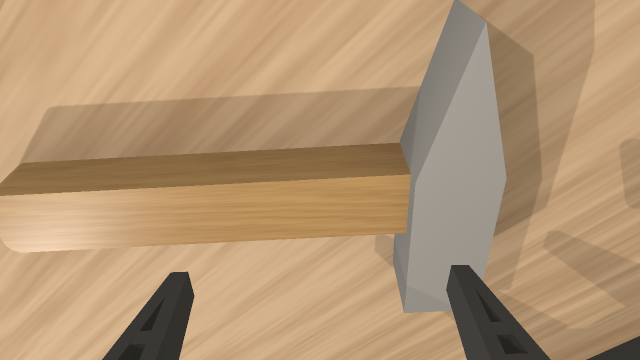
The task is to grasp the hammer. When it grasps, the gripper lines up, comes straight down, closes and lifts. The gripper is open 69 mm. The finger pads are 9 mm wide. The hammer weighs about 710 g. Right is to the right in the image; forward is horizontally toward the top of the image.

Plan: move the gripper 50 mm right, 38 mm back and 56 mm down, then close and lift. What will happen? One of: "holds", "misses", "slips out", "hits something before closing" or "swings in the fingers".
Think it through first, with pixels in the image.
Open fingertips: (355, 243) and (516, 239)
Their height above the table: 11 mm
Way in: clear.
The fingers overlap it by 19 mm from their tips.
Width at the pads: 30 mm
Once gripped, the pads press on it head-on.
Weight: about 710 g
Center of mass: (424, 199), 27 mm horizontally from the middle of where it's gripped
The pads can hold that.
Answer: holds

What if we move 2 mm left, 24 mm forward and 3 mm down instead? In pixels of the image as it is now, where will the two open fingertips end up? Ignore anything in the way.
(169, 205) and (453, 198)

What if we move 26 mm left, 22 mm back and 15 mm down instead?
(132, 297) and (345, 292)

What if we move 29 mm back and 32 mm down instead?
(225, 273) and (413, 268)

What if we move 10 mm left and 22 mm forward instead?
(135, 220) and (423, 213)

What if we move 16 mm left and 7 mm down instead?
(138, 265) and (384, 259)

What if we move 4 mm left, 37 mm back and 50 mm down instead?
(224, 254) and (392, 250)

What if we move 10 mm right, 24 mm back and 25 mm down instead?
(247, 278) and (445, 273)

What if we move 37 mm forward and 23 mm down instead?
(188, 119) and (448, 113)
